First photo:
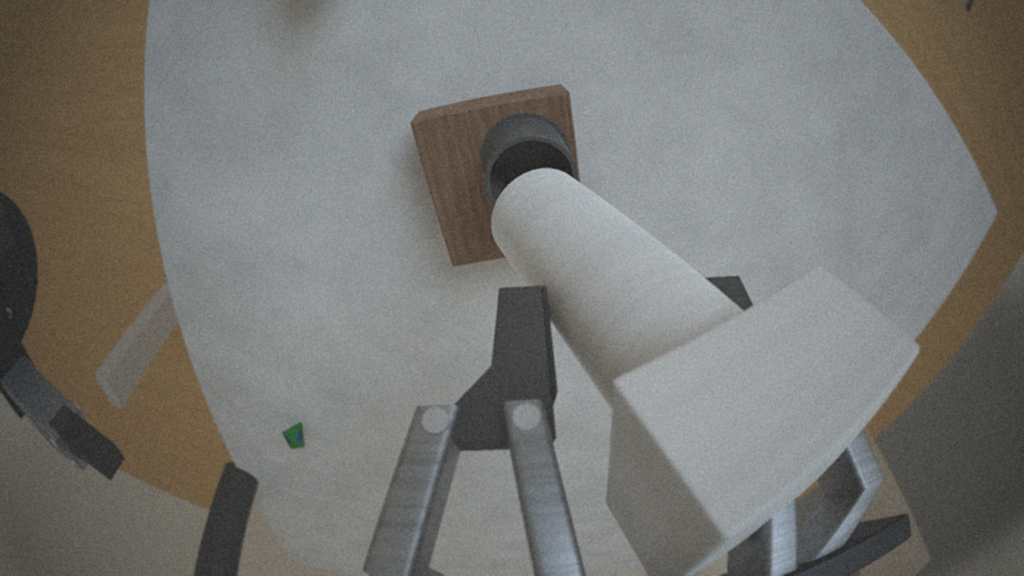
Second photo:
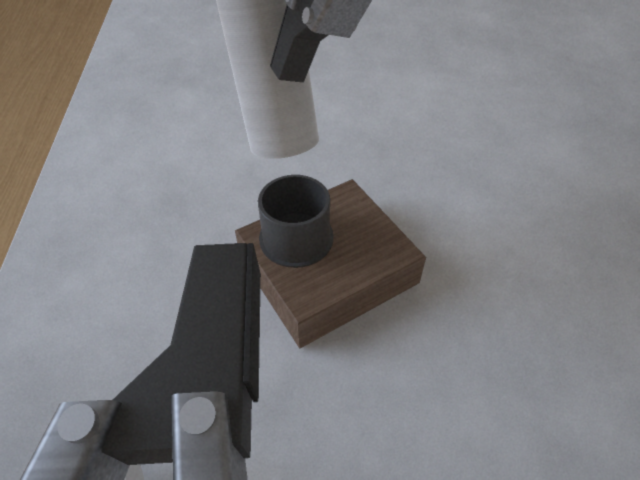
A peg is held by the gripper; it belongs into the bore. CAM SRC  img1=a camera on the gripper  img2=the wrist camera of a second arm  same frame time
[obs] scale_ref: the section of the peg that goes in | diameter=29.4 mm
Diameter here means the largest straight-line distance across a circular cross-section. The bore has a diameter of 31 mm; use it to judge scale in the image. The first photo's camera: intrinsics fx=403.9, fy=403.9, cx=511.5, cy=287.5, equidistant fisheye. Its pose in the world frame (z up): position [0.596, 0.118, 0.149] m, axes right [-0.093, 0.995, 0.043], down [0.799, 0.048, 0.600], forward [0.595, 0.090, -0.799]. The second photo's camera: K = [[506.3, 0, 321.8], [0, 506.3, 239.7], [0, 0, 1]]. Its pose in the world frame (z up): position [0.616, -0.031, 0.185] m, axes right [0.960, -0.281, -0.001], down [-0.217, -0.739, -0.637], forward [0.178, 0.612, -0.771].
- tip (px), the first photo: x=539, y=216
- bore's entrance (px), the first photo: x=531, y=180
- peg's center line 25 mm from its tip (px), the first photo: x=581, y=259
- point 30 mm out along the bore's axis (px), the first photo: x=540, y=216
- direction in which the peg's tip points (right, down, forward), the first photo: [-0.35, -0.55, 0.76]
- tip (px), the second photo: x=284, y=143
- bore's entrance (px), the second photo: x=294, y=198
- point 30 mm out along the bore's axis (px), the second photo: x=290, y=150
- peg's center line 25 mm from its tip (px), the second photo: x=273, y=84
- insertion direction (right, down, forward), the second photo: [0.00, 0.64, 0.77]
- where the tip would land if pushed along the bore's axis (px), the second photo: x=289, y=201
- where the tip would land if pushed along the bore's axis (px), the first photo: x=529, y=173
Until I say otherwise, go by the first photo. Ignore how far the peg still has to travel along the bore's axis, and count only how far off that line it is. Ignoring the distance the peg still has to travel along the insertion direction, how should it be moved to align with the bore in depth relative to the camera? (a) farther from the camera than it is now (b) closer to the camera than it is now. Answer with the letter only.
a
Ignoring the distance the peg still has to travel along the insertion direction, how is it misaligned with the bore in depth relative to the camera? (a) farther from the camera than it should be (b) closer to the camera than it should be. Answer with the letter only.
b
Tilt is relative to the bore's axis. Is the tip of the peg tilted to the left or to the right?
The tip is tilted to the left.
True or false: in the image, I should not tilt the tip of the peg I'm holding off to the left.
True
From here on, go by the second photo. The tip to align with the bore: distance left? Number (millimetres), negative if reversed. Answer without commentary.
-2.4
